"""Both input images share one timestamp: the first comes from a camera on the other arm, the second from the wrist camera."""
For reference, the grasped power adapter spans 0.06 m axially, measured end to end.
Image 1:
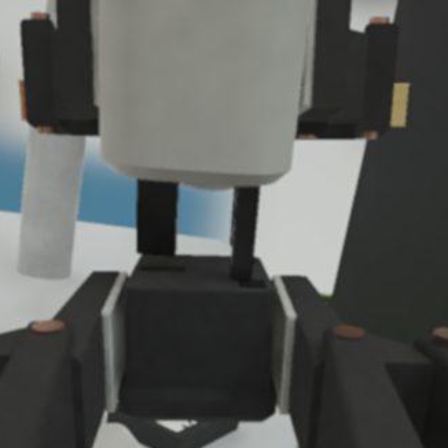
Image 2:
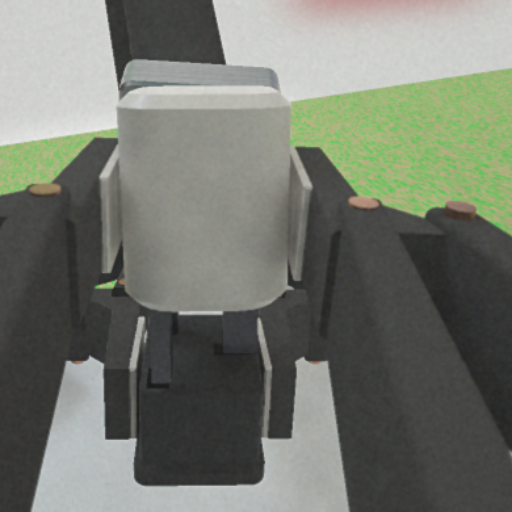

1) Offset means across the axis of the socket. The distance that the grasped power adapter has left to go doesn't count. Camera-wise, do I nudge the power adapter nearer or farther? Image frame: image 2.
farther
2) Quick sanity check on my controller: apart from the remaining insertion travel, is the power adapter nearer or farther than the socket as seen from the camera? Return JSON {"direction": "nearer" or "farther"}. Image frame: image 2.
{"direction": "nearer"}
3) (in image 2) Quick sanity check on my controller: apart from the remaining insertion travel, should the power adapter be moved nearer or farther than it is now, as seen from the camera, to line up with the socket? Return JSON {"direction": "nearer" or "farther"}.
{"direction": "farther"}
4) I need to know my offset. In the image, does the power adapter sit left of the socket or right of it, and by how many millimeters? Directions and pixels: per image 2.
Right of it, 2 mm
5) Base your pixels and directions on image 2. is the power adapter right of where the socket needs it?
yes
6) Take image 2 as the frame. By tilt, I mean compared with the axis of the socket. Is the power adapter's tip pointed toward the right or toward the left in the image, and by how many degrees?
Toward the right, 2°
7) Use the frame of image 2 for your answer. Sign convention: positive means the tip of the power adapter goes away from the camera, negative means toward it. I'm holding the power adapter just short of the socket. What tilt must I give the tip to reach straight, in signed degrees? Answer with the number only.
6
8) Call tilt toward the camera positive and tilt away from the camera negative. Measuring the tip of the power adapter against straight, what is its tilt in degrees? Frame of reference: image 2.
+6°
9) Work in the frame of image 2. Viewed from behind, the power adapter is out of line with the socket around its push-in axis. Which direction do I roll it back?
Counterclockwise
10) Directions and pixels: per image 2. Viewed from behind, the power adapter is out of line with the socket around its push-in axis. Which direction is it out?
Clockwise
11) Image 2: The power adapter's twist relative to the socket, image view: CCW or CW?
CW
